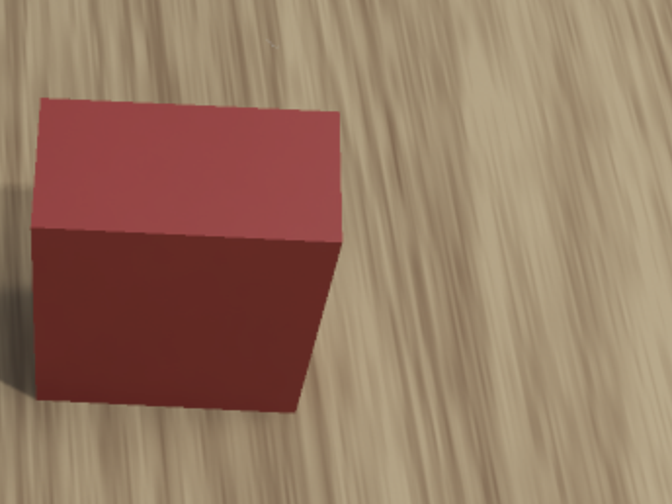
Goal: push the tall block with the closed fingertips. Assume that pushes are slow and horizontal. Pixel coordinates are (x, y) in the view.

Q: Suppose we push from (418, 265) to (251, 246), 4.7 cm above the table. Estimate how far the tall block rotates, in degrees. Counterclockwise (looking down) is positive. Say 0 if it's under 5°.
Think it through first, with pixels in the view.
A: In the view, it goes mostly left.
The center of mass is at (176, 266). Projected to the push's height, it's at (180, 237).
The push's line passes through the center of mass.
Pushing left, through the center of mass, slides it with almost no turn.
Answer: 0
